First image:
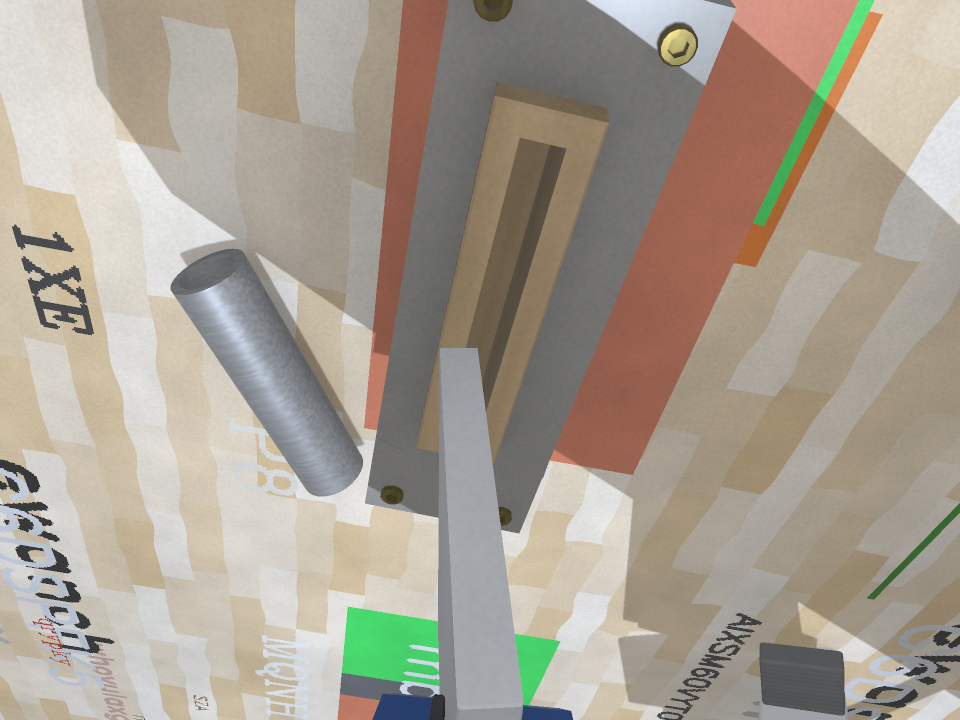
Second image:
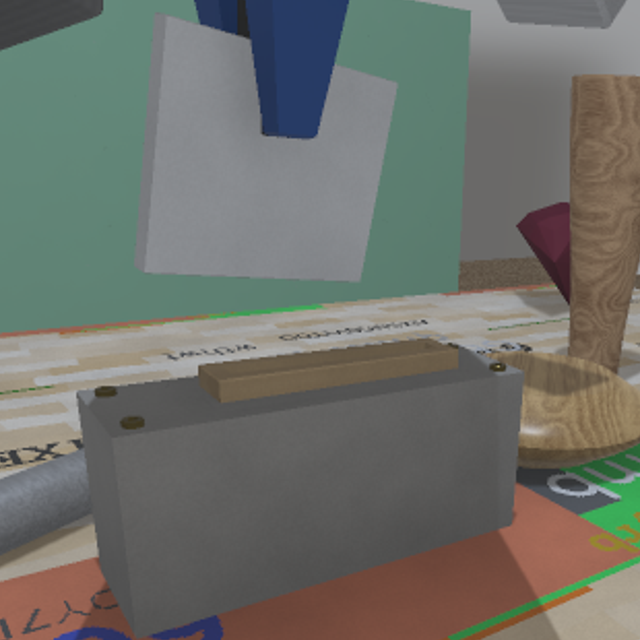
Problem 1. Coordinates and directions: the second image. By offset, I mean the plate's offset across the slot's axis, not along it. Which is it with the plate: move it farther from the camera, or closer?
Move it farther from the camera, 8.1 mm.
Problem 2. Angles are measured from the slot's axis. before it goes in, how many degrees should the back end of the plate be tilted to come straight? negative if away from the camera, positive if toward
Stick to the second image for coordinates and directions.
-3°
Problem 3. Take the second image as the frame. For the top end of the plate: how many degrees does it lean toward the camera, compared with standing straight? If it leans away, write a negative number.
+3°
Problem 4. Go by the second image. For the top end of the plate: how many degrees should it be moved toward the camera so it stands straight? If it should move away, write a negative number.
-3°
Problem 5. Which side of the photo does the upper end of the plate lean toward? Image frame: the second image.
The right.
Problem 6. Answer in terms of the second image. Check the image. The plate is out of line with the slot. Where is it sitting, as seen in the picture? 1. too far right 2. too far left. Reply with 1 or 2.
2
